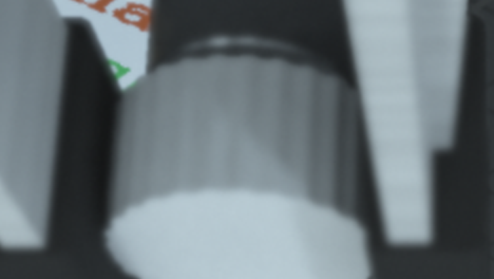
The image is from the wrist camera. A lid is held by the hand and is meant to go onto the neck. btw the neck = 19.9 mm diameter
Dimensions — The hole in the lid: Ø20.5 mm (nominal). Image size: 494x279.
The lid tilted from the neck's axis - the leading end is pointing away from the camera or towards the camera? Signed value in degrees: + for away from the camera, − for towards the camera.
0.0
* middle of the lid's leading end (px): (252, 127)
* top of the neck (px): (253, 101)
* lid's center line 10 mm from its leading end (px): (246, 225)
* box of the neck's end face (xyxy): [144, 42, 360, 153]
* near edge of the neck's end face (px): (256, 42)
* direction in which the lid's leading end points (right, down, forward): [-0.02, -0.94, 0.35]
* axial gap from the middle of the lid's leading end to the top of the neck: 2.9 mm
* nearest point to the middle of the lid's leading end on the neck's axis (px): (252, 128)
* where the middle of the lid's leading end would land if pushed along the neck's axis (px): (253, 100)
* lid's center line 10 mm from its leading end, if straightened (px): (246, 225)
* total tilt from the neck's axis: 0.1°
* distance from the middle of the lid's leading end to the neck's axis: 0.2 mm
